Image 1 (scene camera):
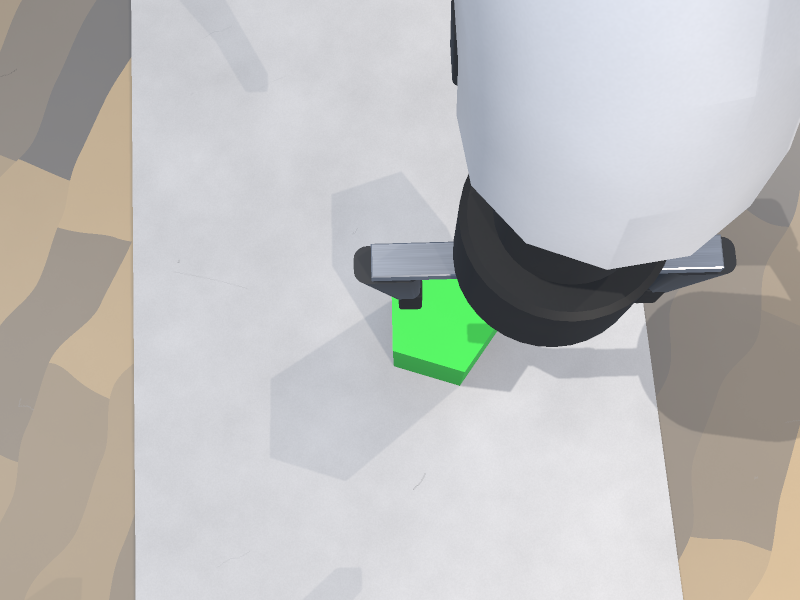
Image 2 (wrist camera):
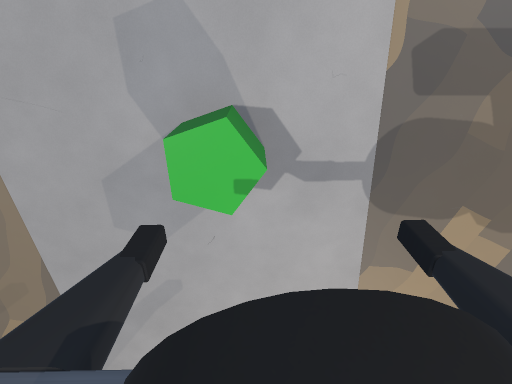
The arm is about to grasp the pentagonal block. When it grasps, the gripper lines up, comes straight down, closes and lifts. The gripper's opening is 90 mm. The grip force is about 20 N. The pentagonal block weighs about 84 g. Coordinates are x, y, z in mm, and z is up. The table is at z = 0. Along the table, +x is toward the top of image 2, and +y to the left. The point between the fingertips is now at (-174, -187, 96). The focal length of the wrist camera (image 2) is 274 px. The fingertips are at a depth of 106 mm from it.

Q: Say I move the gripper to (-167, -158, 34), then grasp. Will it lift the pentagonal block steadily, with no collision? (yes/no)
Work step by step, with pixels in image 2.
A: Open fingertips: (144, 162) and (299, 159)
Their height above the table: 34 mm
Way in: clear.
The fingers overlap it by 9 mm from their tips.
Width at the pads: 54 mm
Once gripped, the pads press on it head-on.
Weight: about 84 g
Center of mass: (217, 158), 2 mm horizontally from the middle of where it's gripped
The pads can hold that.
Answer: yes
